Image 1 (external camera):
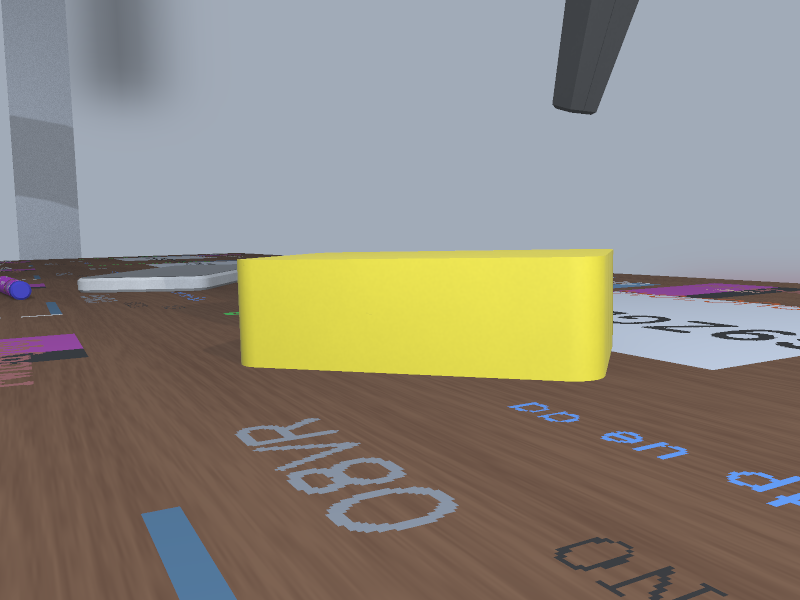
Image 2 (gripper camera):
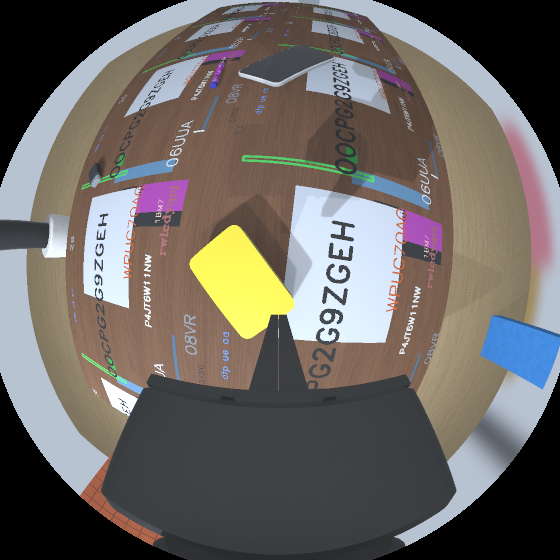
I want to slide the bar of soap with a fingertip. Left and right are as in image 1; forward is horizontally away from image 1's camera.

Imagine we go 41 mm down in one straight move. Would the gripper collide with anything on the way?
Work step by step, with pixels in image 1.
Path of the gripper's tip: (573, 111) to (573, 280)
Height above the table: 58 mm to 17 mm
After 34 mm, a finger hits the bar of soap at (590, 251).
Answer: Yes.
